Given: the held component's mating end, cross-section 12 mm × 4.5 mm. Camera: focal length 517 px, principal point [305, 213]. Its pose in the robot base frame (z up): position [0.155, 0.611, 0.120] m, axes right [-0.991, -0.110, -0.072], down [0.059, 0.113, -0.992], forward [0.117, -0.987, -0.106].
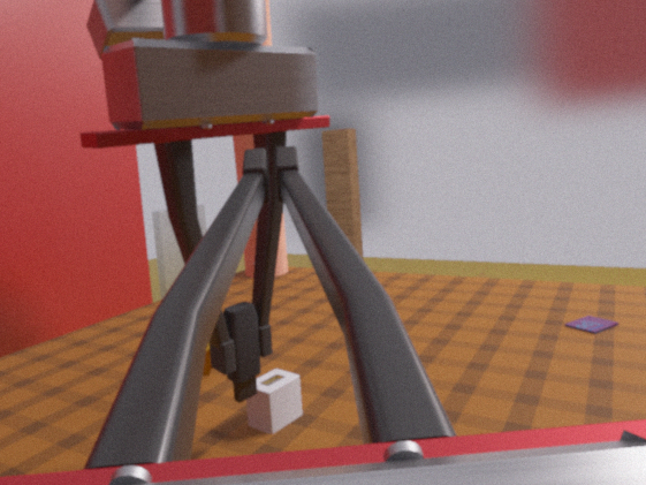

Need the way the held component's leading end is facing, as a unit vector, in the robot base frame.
[0.03, -0.09, -0.99]
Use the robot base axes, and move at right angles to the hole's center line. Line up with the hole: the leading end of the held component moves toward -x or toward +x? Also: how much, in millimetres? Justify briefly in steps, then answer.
Move to the right ≈ 14.8 mm, along [-0.97, -0.23, 0.00]
Move further from the camera ≈ 23.2 mm, along [0.23, -0.97, 0.00]
x: 14.8 × -0.97 + 23.2 × 0.23 = -9.0 mm
So: -x, 9.0 mm
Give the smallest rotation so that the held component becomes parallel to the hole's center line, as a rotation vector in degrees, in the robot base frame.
[5, 2, 0]
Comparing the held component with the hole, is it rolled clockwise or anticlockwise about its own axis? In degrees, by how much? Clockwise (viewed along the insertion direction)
clockwise, 7°
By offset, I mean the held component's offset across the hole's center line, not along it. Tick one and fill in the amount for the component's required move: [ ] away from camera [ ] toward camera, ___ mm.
Away from camera, 23.2 mm
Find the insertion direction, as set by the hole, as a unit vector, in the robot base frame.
[0.00, 0.00, -1.00]
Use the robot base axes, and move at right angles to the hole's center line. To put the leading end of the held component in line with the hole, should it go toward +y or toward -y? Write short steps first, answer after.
Move to the right ≈ 14.8 mm, along [-0.97, -0.23, 0.00]
Move further from the camera ≈ 23.2 mm, along [0.23, -0.97, 0.00]
y: 14.8 × -0.23 + 23.2 × -0.97 = -25.9 mm
So: -y
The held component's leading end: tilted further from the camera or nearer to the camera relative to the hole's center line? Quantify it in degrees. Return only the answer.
further, 6°
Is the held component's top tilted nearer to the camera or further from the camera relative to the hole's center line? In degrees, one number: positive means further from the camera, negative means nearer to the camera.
-6
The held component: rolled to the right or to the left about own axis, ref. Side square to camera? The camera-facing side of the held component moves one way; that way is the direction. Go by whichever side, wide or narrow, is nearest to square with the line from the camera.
right
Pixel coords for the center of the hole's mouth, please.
[272, 380]
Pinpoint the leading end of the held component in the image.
[246, 397]
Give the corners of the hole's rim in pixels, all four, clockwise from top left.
[261, 383], [276, 374], [283, 376], [267, 385]
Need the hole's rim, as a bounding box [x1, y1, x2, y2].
[261, 374, 283, 385]
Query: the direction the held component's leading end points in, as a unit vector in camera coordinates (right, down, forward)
[0.05, 0.98, 0.20]
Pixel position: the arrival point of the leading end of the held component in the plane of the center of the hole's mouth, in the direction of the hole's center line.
[246, 402]
